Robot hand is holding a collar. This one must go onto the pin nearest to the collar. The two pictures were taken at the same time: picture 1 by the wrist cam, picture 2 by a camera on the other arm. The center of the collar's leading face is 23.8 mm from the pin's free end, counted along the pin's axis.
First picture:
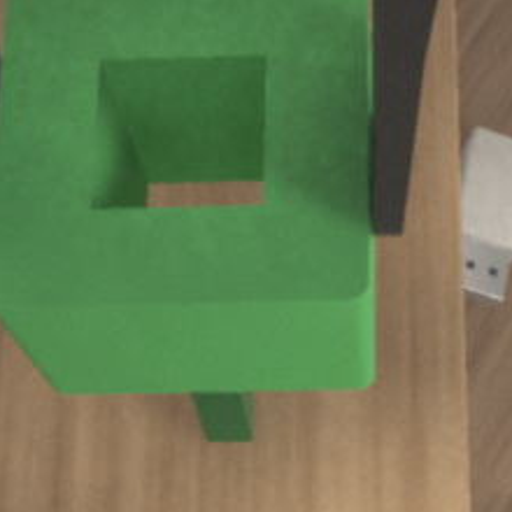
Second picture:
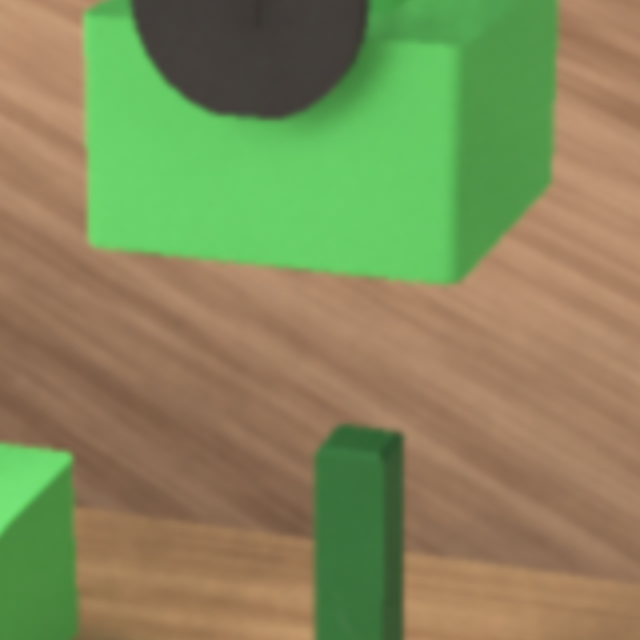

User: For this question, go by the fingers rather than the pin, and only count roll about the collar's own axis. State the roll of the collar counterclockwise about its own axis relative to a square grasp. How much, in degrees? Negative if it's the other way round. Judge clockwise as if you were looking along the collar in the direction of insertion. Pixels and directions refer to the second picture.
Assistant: 0
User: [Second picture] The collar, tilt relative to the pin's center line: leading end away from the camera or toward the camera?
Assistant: toward
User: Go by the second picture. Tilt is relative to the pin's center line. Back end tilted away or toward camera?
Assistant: away
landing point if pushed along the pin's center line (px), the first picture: [237, 339]
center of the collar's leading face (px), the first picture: [216, 245]
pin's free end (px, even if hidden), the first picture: [204, 327]
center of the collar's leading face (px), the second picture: [328, 213]
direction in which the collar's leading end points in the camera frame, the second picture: [-0.01, 0.93, 0.37]
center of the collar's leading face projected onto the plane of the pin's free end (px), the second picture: [328, 453]
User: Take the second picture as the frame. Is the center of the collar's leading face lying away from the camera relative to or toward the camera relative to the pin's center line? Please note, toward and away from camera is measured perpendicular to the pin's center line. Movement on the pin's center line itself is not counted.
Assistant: toward
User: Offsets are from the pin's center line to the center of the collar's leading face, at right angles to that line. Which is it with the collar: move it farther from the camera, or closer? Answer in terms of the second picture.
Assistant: Move it farther from the camera, 4 mm.
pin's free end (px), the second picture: [359, 438]
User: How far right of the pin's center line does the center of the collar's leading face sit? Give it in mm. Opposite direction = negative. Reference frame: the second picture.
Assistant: -3
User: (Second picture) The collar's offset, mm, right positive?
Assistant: -3 mm
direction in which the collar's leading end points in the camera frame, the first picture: [0.05, 0.25, 0.97]
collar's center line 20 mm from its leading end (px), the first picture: [181, 135]
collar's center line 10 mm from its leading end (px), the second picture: [329, 106]
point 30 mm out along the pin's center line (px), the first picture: [167, 201]
